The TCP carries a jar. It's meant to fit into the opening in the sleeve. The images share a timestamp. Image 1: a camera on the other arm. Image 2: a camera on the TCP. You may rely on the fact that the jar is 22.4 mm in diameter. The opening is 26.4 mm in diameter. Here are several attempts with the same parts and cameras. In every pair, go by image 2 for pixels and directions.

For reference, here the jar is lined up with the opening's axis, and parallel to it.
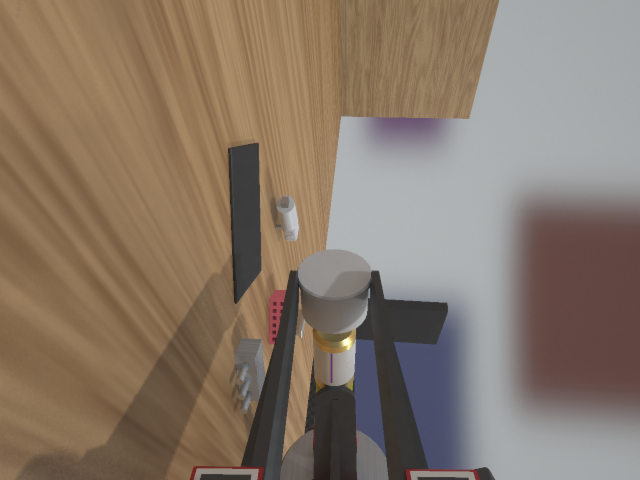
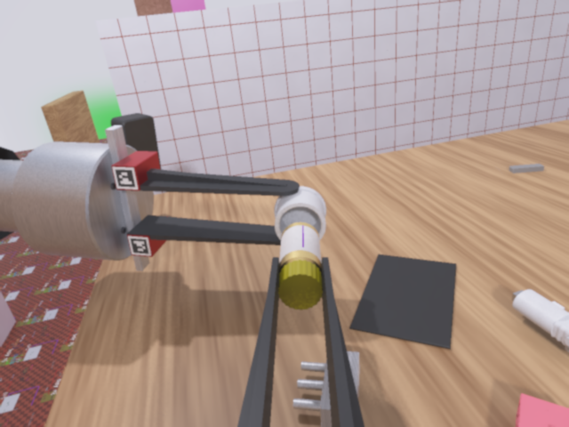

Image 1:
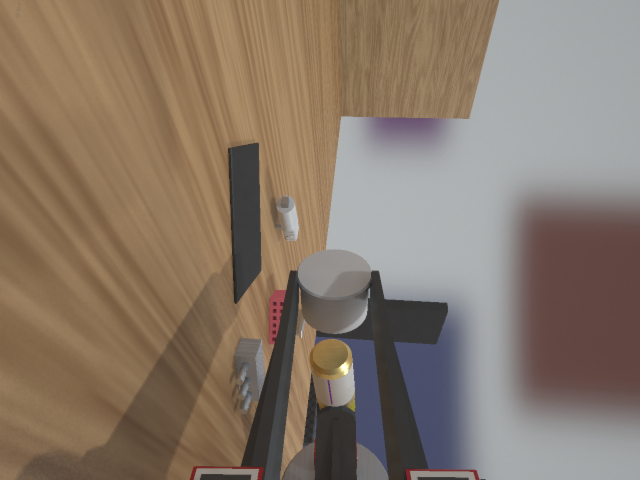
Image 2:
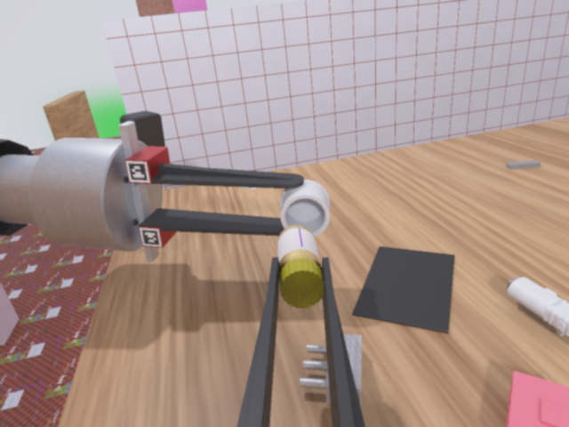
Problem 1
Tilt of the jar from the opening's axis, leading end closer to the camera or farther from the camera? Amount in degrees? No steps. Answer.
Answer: Farther, 4.3 degrees
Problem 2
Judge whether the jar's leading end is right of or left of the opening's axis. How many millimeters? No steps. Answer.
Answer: Left, 6 mm
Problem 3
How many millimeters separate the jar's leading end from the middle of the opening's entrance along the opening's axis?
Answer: 28 mm

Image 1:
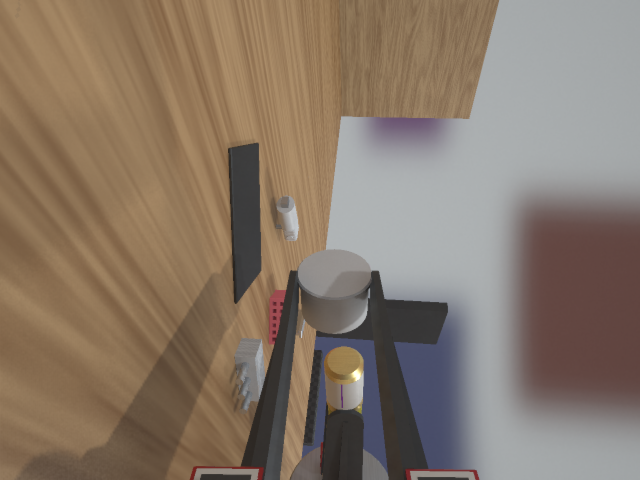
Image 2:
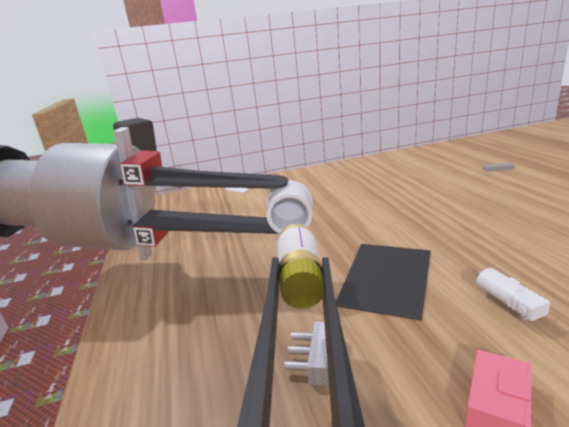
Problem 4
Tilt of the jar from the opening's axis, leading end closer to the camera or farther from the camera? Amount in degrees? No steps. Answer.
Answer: Farther, 1.6 degrees
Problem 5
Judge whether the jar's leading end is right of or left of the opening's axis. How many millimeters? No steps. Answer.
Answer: Right, 4 mm
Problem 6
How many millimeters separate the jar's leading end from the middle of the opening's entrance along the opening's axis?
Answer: 45 mm
